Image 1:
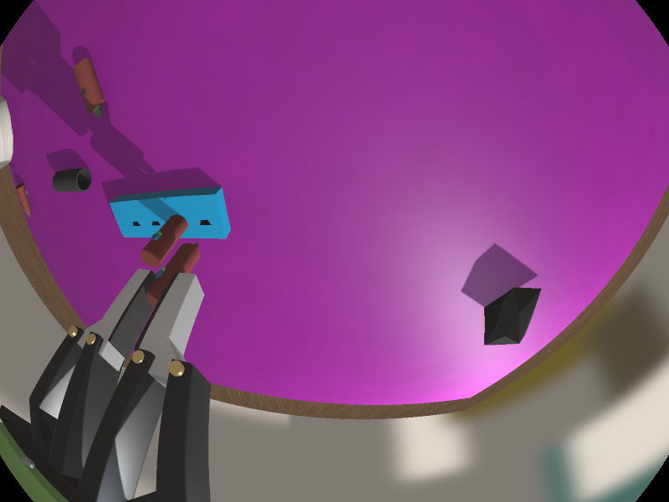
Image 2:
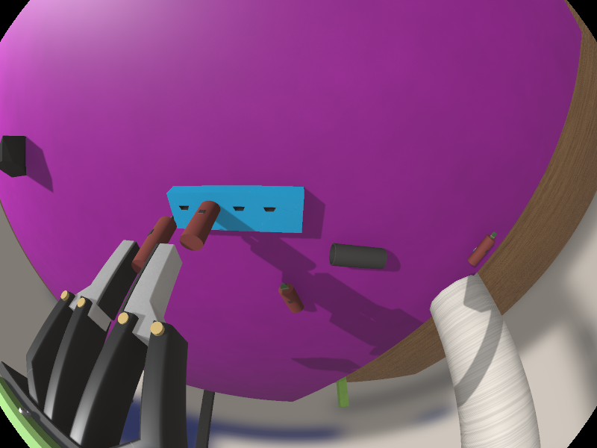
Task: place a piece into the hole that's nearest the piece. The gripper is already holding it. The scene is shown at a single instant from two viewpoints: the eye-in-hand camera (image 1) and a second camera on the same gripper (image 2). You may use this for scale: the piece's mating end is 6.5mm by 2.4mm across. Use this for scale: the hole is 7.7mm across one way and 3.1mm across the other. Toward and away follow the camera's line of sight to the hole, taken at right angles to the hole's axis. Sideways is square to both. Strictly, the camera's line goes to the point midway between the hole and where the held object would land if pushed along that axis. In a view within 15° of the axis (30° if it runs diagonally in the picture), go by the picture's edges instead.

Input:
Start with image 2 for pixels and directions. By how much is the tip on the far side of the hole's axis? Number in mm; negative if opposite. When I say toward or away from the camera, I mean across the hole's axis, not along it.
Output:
-2.1
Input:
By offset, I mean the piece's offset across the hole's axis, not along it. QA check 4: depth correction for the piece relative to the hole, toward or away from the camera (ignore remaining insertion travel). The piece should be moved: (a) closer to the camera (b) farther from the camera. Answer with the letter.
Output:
b
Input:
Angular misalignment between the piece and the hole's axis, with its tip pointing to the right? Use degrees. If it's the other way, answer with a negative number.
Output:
-2
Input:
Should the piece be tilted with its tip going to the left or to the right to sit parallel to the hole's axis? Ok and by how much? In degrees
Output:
right, 2°
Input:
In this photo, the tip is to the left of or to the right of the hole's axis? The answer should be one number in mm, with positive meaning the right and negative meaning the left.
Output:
-2.7
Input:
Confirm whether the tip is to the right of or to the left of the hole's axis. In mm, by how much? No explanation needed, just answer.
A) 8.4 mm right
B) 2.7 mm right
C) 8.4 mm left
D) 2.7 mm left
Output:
D
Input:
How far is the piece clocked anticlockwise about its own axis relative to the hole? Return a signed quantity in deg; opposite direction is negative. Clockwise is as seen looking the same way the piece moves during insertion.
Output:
29
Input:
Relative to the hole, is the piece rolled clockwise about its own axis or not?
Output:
no
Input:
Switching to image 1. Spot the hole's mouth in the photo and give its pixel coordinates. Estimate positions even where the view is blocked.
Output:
[204, 222]
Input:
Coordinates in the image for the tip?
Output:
[195, 244]
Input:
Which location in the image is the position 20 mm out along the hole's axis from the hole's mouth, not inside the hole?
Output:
[189, 244]
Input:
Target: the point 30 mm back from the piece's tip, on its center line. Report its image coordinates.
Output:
[167, 284]
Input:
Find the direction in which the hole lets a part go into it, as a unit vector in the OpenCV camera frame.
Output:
[0.00, -0.63, 0.78]
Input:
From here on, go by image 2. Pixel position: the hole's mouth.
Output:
[184, 207]
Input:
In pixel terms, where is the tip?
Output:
[171, 217]
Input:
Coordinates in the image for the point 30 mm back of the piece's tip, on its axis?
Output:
[149, 254]
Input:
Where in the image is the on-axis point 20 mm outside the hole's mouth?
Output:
[170, 226]
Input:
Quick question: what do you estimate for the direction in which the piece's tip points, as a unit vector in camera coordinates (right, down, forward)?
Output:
[-0.03, -0.62, 0.78]
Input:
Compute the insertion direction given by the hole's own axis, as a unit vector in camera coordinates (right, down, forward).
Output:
[-0.01, -0.59, 0.80]
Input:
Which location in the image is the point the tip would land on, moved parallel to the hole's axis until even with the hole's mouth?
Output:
[182, 203]
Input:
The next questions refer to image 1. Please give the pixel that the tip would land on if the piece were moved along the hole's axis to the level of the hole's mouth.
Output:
[206, 227]
